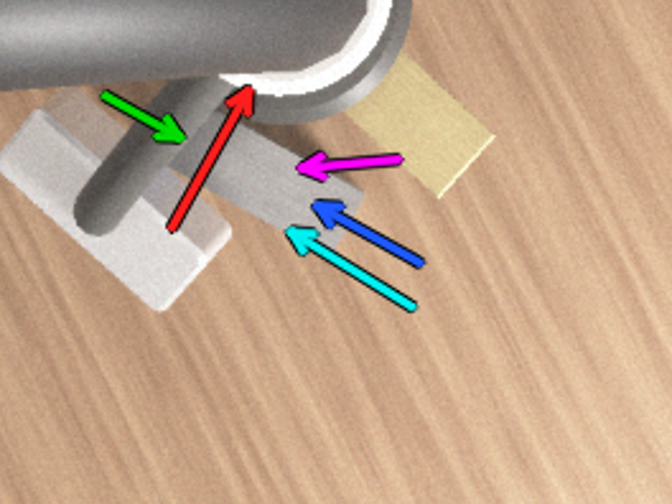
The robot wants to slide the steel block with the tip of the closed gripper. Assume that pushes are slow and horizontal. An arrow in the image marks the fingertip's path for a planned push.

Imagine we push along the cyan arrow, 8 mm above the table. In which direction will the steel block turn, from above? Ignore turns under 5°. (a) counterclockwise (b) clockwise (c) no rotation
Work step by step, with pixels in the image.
The push goes from [412, 307] to [291, 232].
In the image, it goes mostly left.
The center of mass is at [261, 174].
The push's line passes below the center of mass.
Pushing left, below the center of mass, turns it clockwise.
Answer: b
